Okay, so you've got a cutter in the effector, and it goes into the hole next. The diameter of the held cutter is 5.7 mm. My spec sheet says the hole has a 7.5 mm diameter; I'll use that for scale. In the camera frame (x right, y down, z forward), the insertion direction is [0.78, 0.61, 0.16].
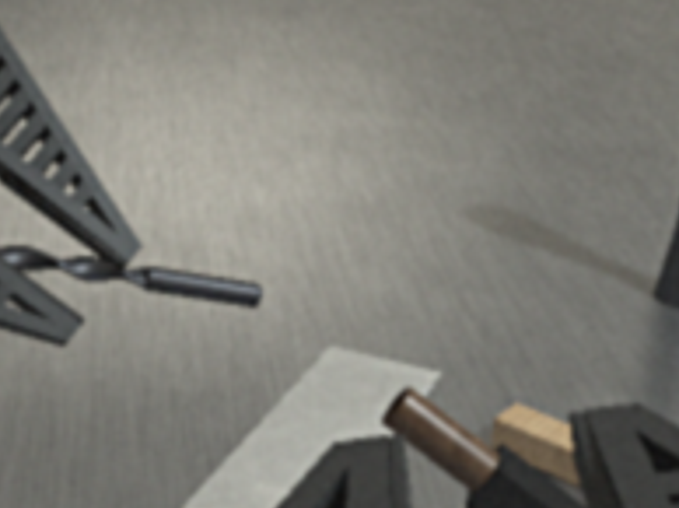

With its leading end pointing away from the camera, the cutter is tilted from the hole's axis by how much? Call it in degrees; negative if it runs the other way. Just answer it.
+15

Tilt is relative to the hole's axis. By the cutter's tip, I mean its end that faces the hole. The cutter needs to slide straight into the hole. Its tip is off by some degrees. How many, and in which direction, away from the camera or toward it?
15 degrees, away from the camera.

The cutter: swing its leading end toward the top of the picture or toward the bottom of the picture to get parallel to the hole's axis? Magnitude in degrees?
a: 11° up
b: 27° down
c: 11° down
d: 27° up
b

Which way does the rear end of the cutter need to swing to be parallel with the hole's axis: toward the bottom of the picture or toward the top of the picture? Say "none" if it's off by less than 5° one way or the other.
up

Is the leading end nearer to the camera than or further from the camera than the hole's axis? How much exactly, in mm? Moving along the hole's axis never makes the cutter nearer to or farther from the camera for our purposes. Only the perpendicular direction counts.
Unclear from this view: somewhere between 9.0 mm nearer and 7.0 mm further. A closer look or another angle would help.
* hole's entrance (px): (395, 404)
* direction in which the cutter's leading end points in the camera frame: [0.89, 0.17, 0.42]
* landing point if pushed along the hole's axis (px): (397, 401)
